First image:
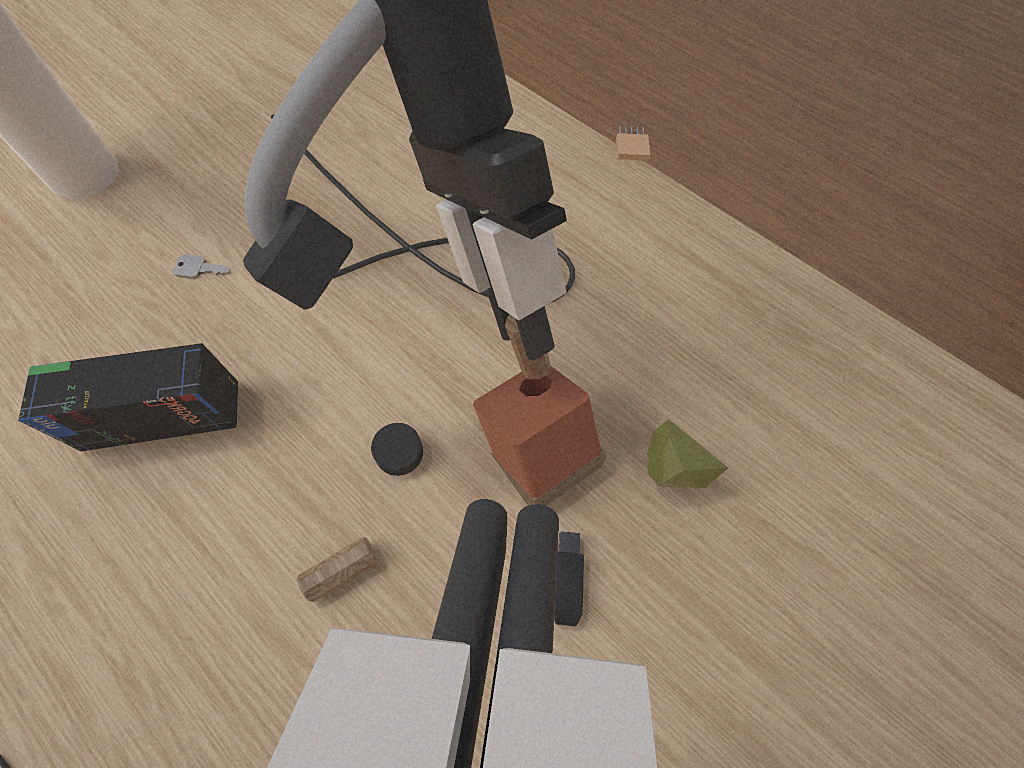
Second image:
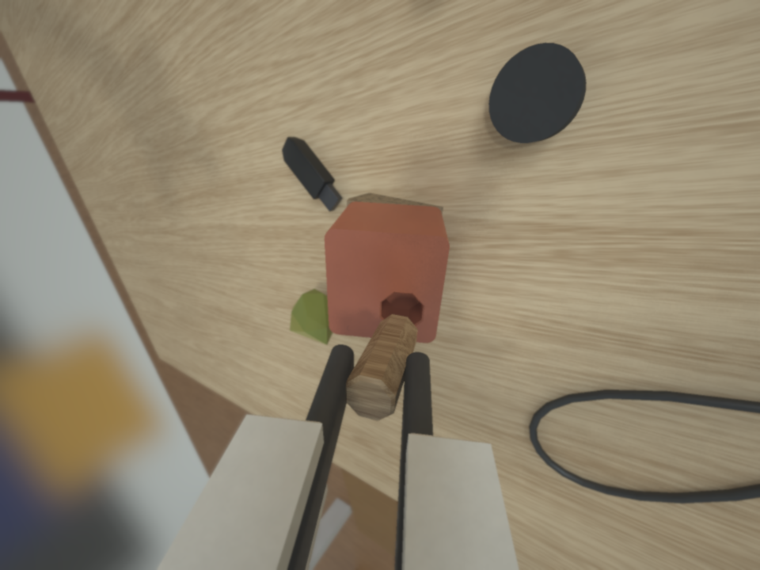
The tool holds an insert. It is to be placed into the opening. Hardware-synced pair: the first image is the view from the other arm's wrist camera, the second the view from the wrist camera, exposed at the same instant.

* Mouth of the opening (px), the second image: (401, 311)
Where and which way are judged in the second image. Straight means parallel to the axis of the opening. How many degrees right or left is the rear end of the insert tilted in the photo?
9.8° left.
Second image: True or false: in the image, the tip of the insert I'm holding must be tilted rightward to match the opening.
False
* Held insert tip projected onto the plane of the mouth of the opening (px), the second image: (399, 317)
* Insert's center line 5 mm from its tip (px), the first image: (534, 363)
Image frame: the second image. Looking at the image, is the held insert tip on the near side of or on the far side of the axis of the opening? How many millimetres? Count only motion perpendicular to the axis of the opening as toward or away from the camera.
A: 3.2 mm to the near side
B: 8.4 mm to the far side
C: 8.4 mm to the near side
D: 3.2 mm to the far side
D
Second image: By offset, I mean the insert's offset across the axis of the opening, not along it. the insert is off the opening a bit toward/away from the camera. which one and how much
away, 3.2 mm
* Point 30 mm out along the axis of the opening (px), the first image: (523, 343)
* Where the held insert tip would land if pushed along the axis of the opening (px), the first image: (540, 382)
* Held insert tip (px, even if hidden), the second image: (398, 331)
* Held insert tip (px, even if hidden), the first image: (536, 369)
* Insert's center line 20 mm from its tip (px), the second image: (386, 359)
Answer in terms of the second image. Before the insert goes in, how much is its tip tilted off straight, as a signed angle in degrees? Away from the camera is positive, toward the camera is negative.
+5.7°
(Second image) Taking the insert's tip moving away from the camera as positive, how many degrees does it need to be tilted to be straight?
-5.7°
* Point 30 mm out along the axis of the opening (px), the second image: (397, 358)
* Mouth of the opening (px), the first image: (535, 384)
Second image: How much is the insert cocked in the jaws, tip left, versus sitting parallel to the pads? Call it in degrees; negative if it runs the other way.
-9.8
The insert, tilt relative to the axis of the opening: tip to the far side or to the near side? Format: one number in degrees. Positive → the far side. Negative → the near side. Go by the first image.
11.3
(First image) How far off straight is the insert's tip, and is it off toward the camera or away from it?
11.3°, away from the camera
